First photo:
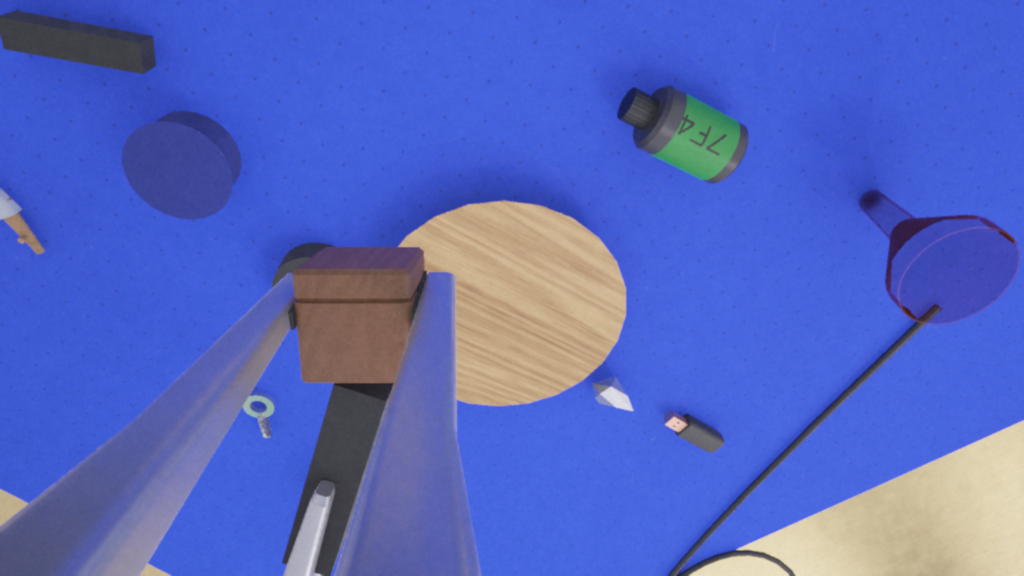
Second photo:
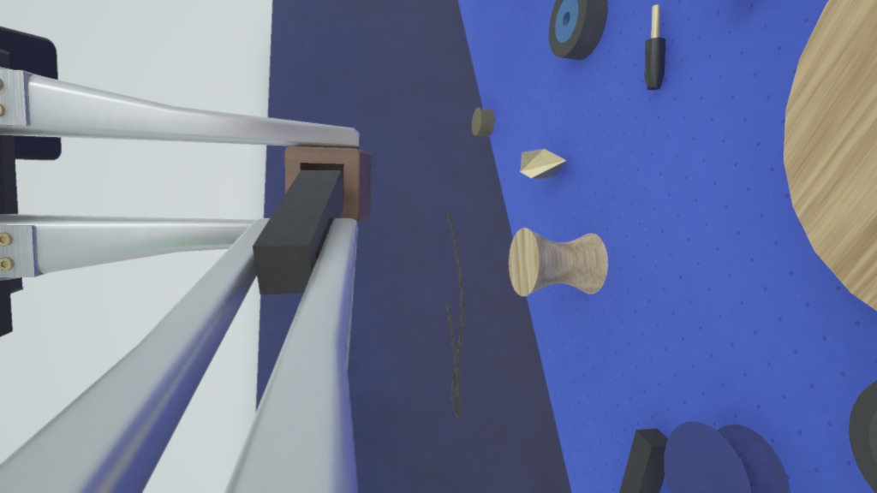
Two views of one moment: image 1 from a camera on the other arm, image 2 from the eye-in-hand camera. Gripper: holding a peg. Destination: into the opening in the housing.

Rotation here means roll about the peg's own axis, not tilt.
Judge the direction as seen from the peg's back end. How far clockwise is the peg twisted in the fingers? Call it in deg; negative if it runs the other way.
0.0
